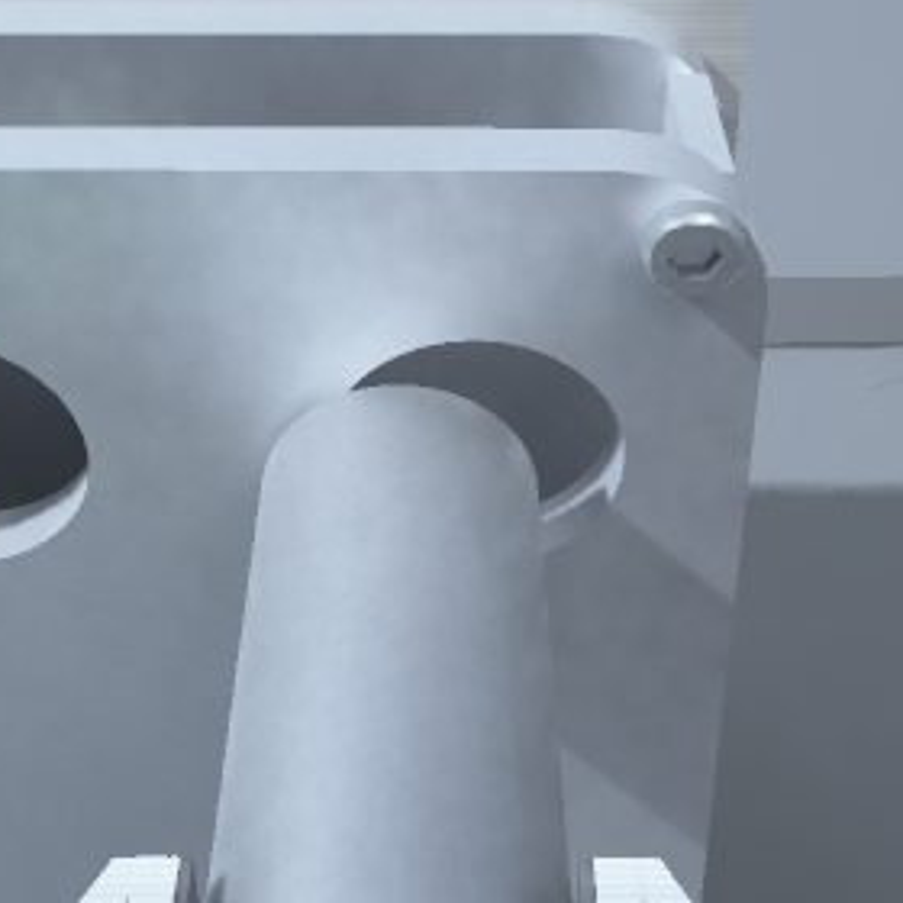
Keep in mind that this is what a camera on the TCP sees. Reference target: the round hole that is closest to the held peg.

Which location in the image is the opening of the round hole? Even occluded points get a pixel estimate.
(473, 458)
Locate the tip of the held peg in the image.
(399, 495)
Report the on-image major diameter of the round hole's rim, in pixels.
300 px
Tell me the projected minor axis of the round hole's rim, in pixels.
224 px
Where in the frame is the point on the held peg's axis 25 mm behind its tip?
(391, 811)
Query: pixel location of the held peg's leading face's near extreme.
(399, 385)
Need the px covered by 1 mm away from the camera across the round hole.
10.5
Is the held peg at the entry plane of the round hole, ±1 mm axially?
Yes
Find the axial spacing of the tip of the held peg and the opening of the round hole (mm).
0.6 mm
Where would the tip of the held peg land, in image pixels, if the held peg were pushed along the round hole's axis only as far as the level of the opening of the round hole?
(400, 489)
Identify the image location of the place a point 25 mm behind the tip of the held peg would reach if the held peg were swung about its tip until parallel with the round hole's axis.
(388, 823)
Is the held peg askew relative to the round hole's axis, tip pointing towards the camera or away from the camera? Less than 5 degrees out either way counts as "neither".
neither
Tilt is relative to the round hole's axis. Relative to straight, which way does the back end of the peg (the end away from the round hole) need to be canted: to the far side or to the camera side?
Far side
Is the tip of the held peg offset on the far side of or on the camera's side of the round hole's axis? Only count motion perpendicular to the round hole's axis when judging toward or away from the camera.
Far side
